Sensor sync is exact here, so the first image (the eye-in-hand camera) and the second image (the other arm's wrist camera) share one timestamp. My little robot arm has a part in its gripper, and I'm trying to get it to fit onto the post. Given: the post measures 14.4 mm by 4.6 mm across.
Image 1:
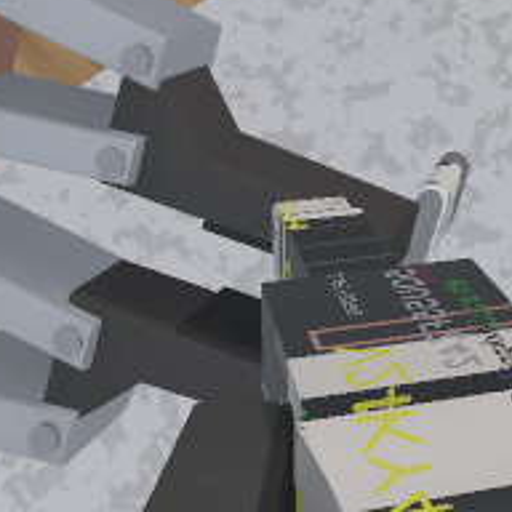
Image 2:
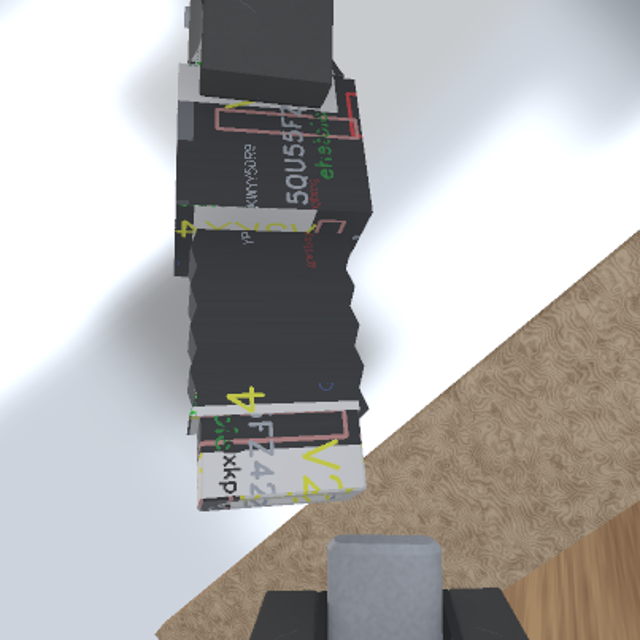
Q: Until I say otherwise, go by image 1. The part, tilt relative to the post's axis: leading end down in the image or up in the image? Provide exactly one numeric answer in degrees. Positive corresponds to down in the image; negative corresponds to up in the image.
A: -1
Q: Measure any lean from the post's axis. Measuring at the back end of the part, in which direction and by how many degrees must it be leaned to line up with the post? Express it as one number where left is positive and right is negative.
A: +27°
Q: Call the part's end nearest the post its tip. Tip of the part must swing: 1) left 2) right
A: 2
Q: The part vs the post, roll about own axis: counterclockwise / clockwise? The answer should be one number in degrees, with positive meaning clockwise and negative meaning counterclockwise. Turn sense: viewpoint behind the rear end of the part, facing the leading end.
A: -19
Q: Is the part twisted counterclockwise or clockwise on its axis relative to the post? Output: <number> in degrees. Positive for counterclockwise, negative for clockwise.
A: 19
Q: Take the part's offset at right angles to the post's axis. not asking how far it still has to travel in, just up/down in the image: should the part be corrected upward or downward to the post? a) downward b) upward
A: a
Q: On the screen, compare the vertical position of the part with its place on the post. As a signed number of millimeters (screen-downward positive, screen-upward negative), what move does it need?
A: +13.2 mm
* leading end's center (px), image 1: (310, 274)
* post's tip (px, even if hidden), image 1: (337, 359)
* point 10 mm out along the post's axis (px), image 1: (315, 393)
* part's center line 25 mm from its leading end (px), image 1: (351, 360)
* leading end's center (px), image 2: (280, 501)
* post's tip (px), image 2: (383, 539)
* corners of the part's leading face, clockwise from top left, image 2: (200, 501), (368, 489), (349, 500), (196, 512)
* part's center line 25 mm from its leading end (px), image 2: (270, 306)
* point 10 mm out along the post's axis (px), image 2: (382, 459)
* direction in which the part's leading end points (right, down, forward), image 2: [0.10, 0.89, -0.45]
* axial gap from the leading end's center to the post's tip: 0.67 cm
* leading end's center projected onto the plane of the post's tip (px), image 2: (281, 557)
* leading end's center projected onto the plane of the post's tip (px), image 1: (325, 257)
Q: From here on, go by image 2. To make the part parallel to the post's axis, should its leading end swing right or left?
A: left
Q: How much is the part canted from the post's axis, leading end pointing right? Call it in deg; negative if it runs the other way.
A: 4
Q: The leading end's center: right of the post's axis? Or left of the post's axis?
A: left
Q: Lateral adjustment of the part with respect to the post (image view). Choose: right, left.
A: Right
